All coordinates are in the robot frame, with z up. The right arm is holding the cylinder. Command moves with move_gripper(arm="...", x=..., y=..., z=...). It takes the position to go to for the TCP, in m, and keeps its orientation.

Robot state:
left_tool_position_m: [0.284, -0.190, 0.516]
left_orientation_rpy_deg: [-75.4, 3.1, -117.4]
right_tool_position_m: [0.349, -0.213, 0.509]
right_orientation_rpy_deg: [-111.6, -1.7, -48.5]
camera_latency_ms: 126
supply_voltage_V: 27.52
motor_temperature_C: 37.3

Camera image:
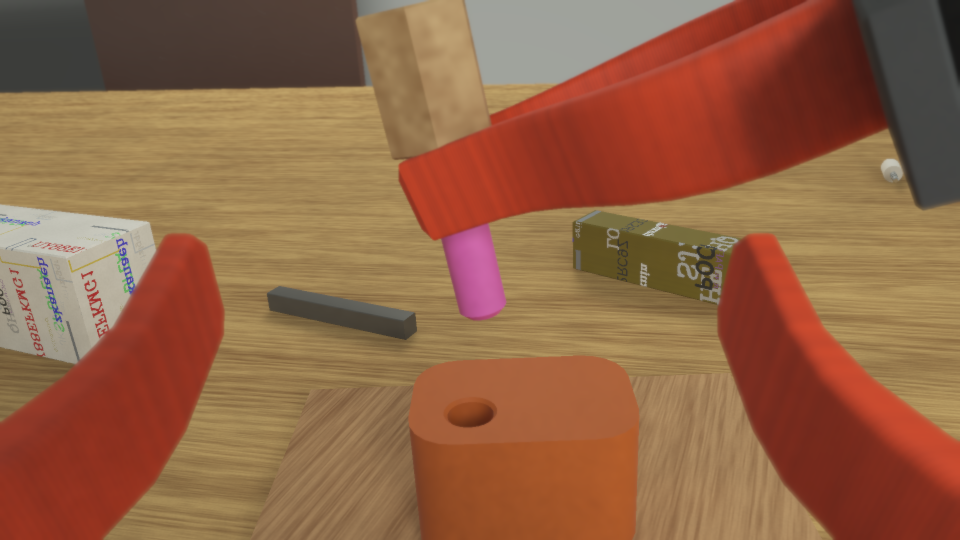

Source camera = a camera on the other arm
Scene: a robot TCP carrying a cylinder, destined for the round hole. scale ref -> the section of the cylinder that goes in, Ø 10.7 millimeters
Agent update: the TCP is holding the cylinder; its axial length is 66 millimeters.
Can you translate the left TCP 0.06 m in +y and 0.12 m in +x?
move_gripper(arm="left", x=0.404, y=-0.130, z=0.516)

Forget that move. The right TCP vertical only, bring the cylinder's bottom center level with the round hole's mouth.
move_gripper(arm="right", x=0.349, y=-0.213, z=0.482)
